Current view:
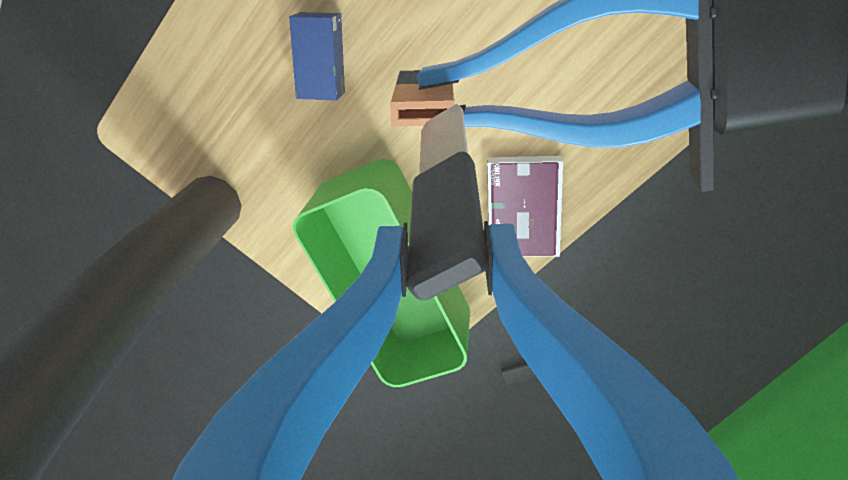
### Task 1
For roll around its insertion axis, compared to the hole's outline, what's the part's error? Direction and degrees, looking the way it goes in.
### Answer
Counterclockwise 31°
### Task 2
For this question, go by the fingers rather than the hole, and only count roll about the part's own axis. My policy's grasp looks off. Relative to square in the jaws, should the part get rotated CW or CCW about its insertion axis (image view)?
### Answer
CW
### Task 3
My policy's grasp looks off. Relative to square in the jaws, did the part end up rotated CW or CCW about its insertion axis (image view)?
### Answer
CCW
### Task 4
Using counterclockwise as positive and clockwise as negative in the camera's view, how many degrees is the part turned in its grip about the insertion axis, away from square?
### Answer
+31°
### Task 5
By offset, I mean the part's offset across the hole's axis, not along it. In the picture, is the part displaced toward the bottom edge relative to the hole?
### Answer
No
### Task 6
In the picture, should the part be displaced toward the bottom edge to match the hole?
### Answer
Yes
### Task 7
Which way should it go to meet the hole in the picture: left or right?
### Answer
Left
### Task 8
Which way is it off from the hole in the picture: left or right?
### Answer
Right
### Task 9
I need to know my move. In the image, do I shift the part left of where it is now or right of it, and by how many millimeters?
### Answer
Left of it, 8.4 mm
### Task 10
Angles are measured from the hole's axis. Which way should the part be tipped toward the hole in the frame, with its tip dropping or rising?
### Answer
dropping
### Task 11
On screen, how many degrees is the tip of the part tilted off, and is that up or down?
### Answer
5°, up
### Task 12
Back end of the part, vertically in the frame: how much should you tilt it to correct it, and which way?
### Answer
5°, up
